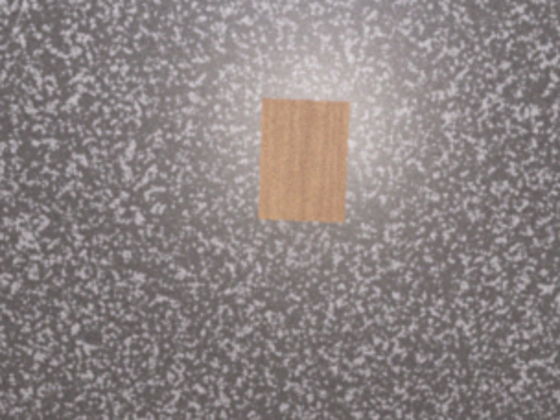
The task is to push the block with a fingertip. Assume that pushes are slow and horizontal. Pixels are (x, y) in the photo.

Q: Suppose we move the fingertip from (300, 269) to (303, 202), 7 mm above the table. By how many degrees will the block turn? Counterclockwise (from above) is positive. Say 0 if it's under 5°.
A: 0
